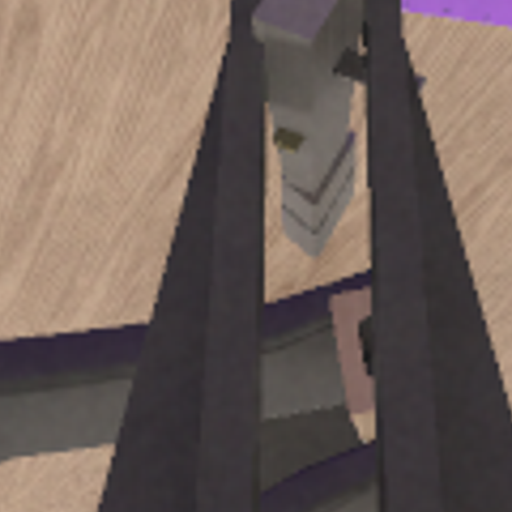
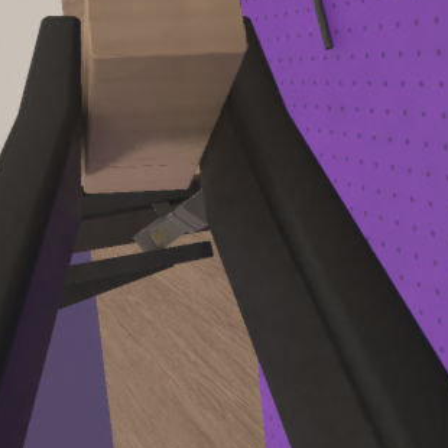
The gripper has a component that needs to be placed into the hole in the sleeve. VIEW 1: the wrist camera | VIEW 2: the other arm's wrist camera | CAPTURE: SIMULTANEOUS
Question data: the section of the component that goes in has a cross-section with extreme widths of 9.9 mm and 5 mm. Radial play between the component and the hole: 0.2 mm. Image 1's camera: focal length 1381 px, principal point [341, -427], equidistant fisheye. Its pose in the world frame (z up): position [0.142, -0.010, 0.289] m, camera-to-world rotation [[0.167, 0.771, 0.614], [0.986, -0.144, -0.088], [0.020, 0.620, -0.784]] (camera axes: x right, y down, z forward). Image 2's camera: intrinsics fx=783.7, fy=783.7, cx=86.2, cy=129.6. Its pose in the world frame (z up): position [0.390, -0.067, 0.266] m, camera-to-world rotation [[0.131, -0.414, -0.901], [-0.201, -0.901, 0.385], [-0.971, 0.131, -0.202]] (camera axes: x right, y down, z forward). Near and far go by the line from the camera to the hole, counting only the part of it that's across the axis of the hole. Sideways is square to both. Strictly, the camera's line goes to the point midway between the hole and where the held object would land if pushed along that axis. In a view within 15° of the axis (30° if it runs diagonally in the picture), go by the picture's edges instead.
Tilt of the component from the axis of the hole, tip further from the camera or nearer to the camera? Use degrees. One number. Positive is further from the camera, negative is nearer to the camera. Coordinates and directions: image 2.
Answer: -8

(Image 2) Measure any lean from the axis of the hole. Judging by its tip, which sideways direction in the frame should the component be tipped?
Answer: Left

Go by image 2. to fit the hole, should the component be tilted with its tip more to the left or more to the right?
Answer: left

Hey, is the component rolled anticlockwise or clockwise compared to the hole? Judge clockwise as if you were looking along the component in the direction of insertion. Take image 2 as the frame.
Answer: clockwise

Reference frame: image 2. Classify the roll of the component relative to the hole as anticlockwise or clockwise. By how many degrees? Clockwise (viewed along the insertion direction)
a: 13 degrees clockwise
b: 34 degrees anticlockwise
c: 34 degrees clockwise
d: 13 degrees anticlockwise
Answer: c
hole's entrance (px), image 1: [386, 344]
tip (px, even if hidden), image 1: [316, 217]
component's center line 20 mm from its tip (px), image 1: [315, 118]
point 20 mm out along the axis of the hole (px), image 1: [356, 257]
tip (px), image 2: [215, 200]
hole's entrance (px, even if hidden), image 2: [134, 157]
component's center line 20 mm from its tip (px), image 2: [187, 216]
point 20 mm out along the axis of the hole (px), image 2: [125, 200]
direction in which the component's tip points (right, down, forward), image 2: [0.09, -0.23, -0.97]
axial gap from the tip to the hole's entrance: 9 mm
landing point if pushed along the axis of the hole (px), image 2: [225, 181]
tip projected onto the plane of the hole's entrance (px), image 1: [330, 256]

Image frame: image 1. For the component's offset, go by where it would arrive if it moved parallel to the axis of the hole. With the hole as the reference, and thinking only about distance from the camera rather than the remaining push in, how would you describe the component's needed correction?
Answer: Closer to the camera

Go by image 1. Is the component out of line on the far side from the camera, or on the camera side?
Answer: On the far side from the camera, 13 mm.
